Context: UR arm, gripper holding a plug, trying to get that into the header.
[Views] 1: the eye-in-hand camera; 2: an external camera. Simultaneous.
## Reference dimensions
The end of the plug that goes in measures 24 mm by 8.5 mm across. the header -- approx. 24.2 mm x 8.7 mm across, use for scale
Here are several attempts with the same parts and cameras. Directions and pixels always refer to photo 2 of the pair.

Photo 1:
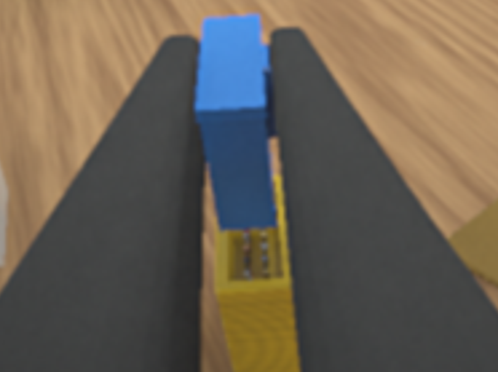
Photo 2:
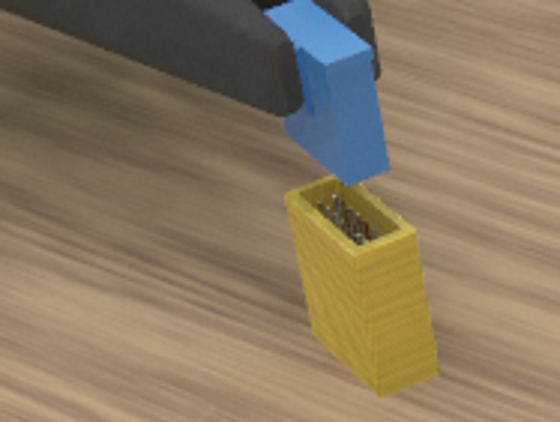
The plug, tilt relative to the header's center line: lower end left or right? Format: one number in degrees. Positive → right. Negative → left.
0

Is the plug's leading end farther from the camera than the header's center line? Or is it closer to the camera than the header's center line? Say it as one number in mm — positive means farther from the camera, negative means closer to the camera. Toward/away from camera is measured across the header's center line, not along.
0

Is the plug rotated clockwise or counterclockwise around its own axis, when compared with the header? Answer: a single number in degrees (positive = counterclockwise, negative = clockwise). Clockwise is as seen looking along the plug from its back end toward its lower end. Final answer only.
0
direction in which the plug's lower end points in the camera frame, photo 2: [0.12, 0.75, 0.65]
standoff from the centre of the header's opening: 12 mm

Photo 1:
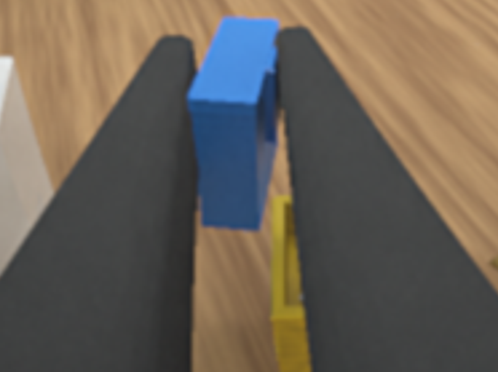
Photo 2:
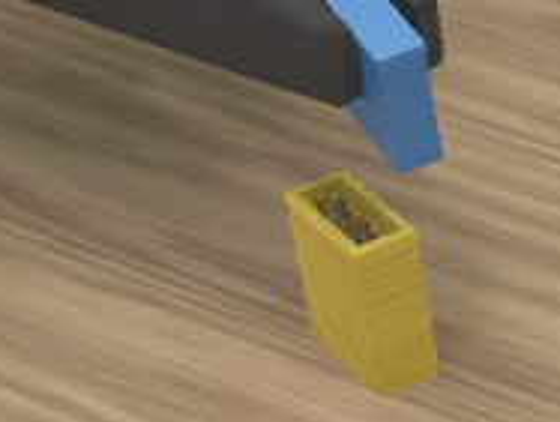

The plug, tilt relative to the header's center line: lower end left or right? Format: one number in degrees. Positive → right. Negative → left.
+1

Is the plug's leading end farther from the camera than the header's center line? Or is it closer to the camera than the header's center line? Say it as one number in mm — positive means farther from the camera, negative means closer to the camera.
0

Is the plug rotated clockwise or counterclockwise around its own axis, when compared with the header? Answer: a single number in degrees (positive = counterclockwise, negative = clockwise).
-6
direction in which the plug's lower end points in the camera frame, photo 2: [0.12, 0.68, 0.72]
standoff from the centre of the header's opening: 13 mm

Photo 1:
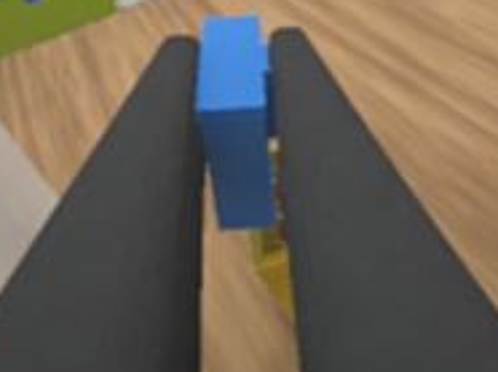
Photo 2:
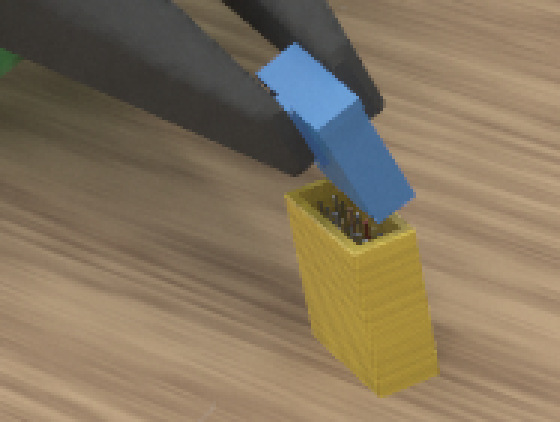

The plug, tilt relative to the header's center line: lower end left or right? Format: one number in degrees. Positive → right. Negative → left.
+18

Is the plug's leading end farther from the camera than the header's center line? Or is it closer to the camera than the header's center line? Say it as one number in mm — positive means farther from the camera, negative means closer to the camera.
0

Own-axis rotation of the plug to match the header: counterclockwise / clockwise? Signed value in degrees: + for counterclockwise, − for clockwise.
+2
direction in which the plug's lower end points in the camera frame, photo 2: [0.40, 0.57, 0.72]
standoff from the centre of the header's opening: 5 mm
